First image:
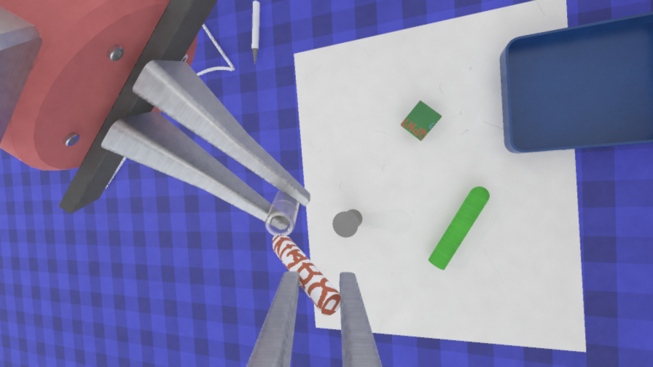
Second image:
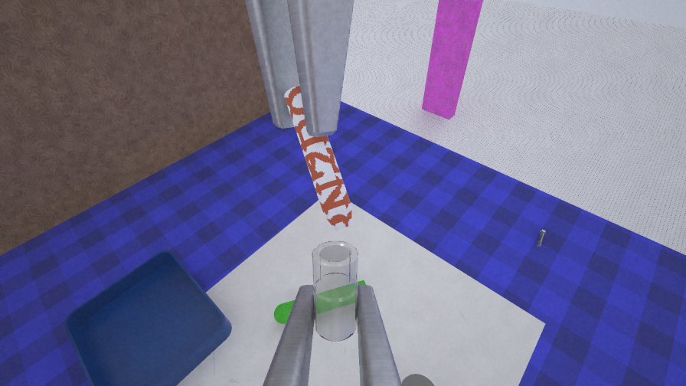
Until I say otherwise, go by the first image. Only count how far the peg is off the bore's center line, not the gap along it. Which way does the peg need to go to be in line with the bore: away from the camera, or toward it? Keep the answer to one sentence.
It needs to go toward the camera.
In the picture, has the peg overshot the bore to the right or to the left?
It has overshot to the right.
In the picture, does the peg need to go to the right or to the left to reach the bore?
It needs to go to the left.
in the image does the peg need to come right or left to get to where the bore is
left
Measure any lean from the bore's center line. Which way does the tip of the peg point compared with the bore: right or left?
Left
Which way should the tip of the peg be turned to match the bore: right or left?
Right
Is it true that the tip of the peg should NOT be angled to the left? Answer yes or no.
yes
